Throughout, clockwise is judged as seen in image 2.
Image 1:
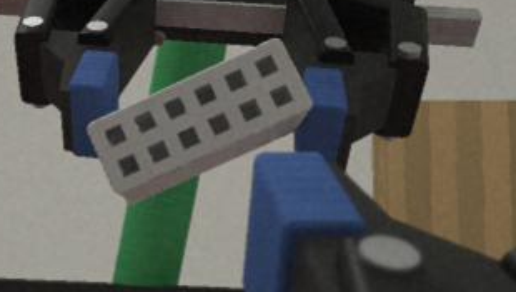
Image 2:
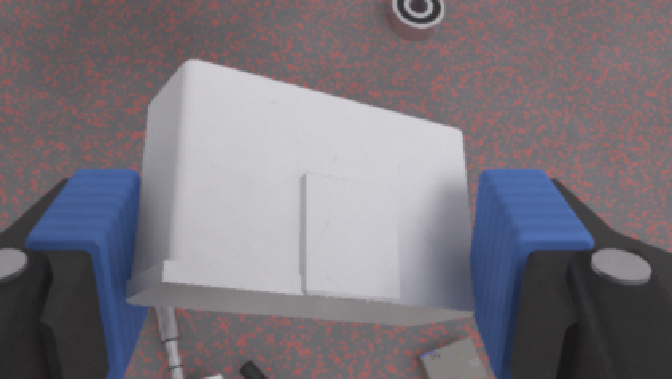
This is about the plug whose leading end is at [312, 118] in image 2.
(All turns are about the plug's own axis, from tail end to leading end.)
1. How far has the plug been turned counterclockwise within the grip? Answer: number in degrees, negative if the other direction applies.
-30
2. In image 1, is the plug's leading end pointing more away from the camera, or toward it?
Toward
